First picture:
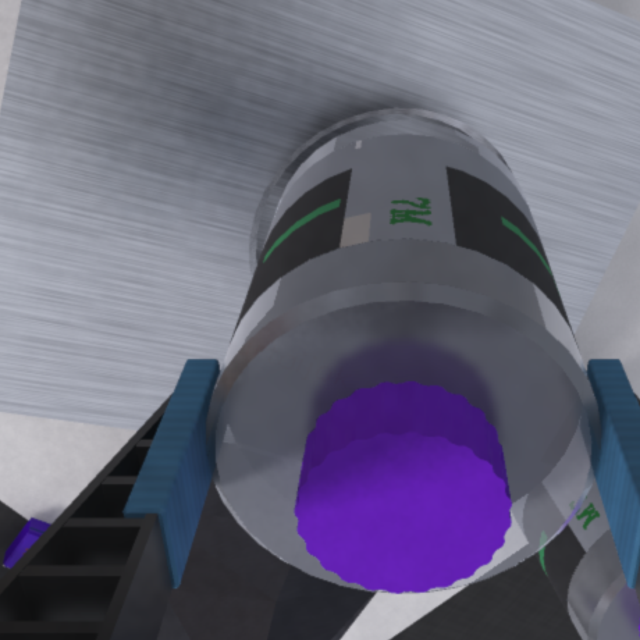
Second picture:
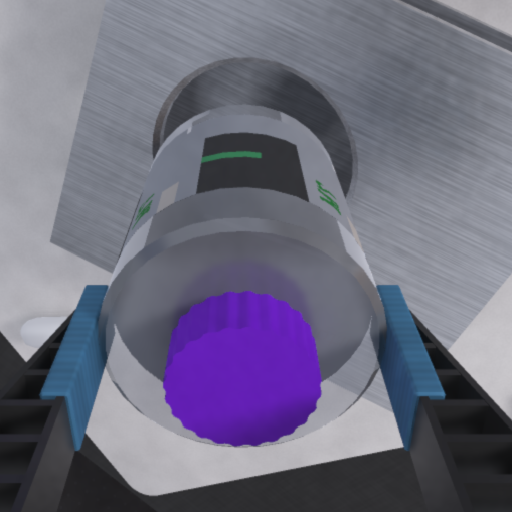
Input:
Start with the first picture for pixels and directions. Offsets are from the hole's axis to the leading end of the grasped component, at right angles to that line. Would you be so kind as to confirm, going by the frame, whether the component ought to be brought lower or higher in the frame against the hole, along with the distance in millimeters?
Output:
Lower, 6.2 mm

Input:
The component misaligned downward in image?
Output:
No

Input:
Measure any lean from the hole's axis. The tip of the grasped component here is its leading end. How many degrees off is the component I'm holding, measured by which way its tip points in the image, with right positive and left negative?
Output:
16°

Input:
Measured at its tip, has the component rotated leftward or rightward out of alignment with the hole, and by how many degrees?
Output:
Rightward, 16°

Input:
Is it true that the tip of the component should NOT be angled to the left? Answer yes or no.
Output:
no
